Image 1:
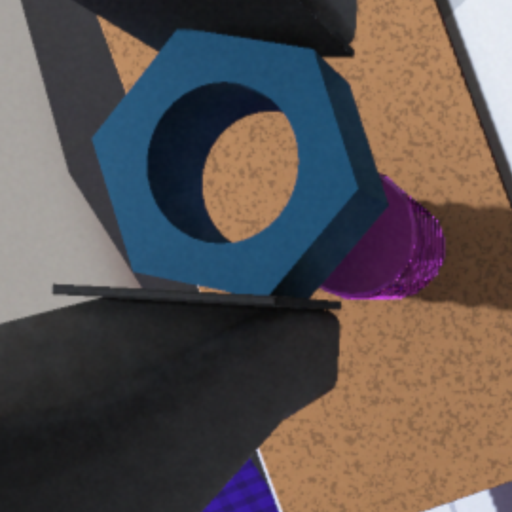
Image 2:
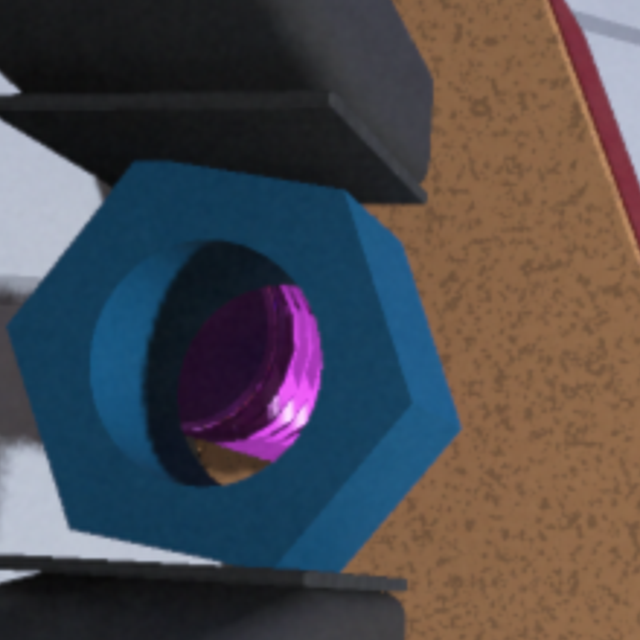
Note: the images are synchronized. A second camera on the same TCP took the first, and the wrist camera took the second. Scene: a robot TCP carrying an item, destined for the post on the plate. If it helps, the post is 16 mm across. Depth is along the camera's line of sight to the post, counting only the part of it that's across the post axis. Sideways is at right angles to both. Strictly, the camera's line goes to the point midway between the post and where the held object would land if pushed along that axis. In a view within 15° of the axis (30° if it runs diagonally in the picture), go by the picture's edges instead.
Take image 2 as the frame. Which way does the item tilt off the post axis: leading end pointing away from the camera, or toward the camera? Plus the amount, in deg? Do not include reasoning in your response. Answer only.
4.9° away
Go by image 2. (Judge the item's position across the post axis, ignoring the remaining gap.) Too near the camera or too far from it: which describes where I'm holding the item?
Too near the camera.
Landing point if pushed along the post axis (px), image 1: (274, 185)
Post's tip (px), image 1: (351, 232)
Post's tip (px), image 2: (185, 332)
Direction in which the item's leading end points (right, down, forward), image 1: [0.18, -0.02, 0.98]
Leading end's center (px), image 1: (268, 182)
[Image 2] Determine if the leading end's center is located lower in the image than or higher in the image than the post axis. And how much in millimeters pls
1.7 mm lower
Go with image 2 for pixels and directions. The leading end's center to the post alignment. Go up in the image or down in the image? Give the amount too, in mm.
1.7 mm up
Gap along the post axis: 2.3 mm
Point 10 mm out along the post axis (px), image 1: (333, 226)
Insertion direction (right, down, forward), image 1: [0.10, -0.05, 0.99]
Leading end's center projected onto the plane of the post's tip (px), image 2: (291, 399)
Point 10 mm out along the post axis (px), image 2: (115, 301)
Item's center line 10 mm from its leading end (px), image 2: (225, 372)
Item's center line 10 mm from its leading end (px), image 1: (235, 168)
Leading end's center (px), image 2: (278, 394)
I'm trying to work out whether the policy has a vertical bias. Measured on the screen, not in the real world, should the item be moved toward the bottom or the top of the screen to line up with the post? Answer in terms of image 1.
Bottom
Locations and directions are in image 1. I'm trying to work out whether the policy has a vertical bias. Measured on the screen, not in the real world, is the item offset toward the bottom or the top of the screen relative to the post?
Top
